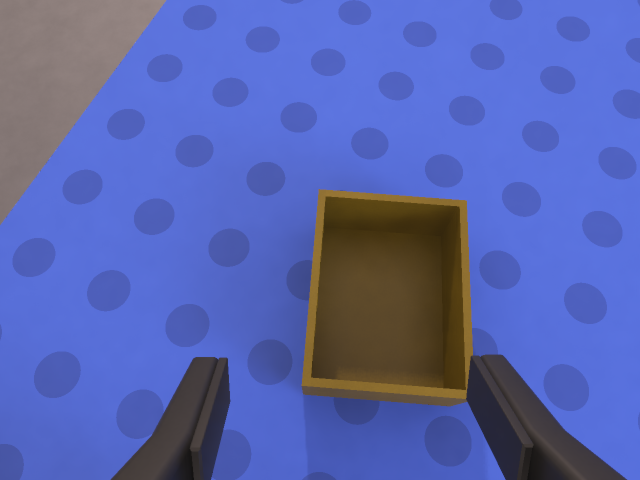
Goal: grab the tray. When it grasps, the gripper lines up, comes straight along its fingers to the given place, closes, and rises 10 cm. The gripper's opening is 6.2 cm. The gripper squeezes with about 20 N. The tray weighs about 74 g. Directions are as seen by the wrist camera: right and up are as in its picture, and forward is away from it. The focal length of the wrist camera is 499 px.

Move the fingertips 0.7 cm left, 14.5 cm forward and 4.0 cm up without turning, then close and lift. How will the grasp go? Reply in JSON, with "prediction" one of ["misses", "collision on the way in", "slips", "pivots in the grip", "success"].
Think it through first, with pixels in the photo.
Open fingertips: (263, 232) and (376, 232)
Their height above the table: 3.1 cm
Way in: clear.
The fingers overlap it by 2.1 cm from their tips.
Width at the pads: 0.5 cm
Once gripped, the pads press on it head-on.
Weight: about 74 g
Center of mass: (383, 300)
The pads can hold that.
Answer: {"prediction": "success"}

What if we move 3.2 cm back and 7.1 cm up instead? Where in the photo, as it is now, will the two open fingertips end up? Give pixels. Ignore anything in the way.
(198, 59) and (516, 61)

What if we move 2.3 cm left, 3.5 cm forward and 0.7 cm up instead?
(177, 328) and (365, 327)
